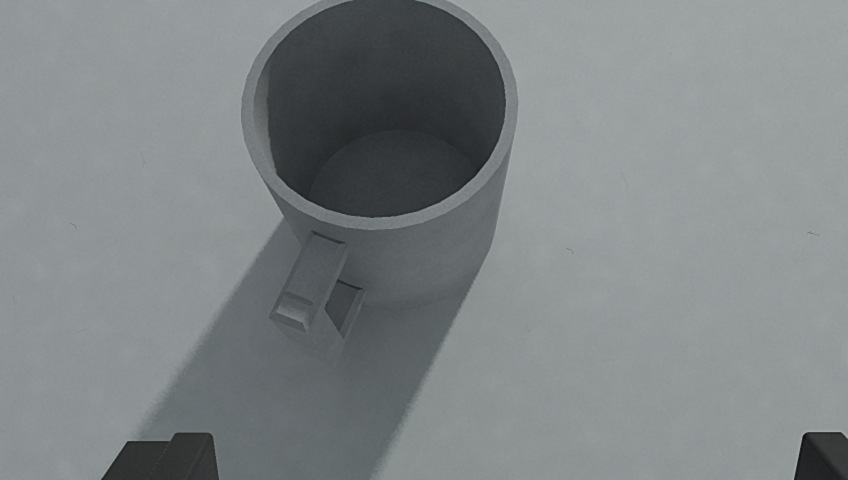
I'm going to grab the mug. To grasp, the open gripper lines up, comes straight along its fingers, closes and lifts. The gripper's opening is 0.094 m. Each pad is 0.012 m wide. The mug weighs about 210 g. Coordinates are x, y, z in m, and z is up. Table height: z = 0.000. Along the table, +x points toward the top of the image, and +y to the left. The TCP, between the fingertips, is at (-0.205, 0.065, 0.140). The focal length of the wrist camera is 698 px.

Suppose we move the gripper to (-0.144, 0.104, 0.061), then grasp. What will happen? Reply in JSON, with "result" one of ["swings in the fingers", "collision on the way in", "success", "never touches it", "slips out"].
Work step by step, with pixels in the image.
Open fingertips: (193, 267) and (503, 265)
Their height above the table: 0.061 m
Way in: clear.
The fingers overlap it by 0.023 m from their tips.
Width at the pads: 0.043 m
Once gripped, the pads press on it head-on.
Weight: about 210 g
Center of mass: (384, 189)
The pads can hold that.
Answer: {"result": "success"}

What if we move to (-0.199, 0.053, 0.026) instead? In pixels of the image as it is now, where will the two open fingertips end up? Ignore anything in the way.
(364, 460) and (659, 460)

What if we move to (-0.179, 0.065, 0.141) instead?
(231, 311) and (770, 308)

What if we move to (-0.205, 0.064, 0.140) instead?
(226, 470) and (802, 470)

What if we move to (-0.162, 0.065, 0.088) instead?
(296, 298) and (666, 296)

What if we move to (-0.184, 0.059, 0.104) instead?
(306, 377) and (731, 376)

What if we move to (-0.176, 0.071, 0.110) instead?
(246, 334) and (677, 333)
